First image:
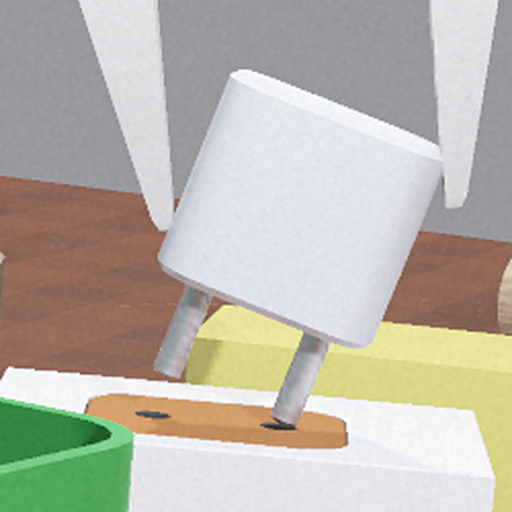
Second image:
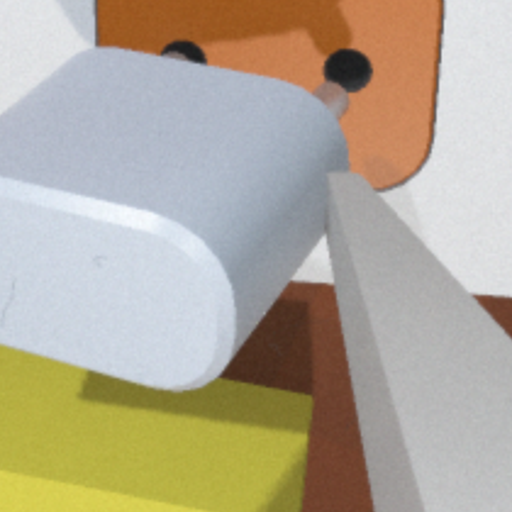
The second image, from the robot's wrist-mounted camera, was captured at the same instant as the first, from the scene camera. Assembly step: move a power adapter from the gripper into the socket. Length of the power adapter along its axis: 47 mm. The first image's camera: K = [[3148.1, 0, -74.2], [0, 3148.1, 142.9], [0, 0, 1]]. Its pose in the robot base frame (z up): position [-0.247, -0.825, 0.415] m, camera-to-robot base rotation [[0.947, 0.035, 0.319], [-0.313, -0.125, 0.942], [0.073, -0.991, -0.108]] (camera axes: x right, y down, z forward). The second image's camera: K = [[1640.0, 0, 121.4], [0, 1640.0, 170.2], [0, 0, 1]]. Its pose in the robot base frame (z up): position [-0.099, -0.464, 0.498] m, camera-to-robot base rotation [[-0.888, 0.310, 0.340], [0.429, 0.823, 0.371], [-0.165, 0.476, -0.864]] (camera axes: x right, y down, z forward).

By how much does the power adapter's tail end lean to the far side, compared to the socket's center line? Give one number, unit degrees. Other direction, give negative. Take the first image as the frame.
0
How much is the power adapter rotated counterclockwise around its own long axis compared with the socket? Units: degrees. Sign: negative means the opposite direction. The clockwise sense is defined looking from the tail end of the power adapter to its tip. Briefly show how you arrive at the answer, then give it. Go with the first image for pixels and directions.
Across its tip, its midline runs from [152, 369] to [295, 427]
Matched to the socket, that would run from [152, 369] to [295, 427]
So it's rolled about 0°
Answer: 0
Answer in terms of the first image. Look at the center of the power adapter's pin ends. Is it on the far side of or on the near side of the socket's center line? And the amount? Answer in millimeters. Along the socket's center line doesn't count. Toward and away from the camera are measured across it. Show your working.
The first image: tip at [223, 398], socket at [215, 420]
The second image: tip at [253, 82], socket at [264, 66]
Let g be the gap along the axis, d the offset away from the first image's camera, and s the offset to the right in the first image
s ≈ 0.9 mm
In the first image it looks 3.5 mm out along the axis: 0.98 g + 0.19 d = 3.5
In the second image it looks 2.1 mm out along the axis: 0.43 g + 0.89 d + 0.15 s = 2.1
Solving: g = 3.5 mm, d = 0.5 mm
Answer: 0.5 mm to the far side
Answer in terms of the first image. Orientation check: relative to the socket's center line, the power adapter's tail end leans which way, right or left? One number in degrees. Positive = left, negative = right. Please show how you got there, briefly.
Tip at [223, 398]
30 mm back along its center line: [298, 215]
If it were straight, that would be at [240, 201]
The difference has a component of 58.9 px right
At about 6.71 px/mm, that's 58.9 / 6.71 = 8.8 mm
Its tail end leans asin(8.8 / 30) = 17° that way, so its tip points left
Answer: -17
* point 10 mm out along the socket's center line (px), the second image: [256, 104]
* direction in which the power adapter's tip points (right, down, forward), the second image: [0.45, -0.44, 0.78]
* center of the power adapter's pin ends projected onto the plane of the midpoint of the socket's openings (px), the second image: [256, 70]
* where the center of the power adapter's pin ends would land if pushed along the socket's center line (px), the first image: [221, 420]
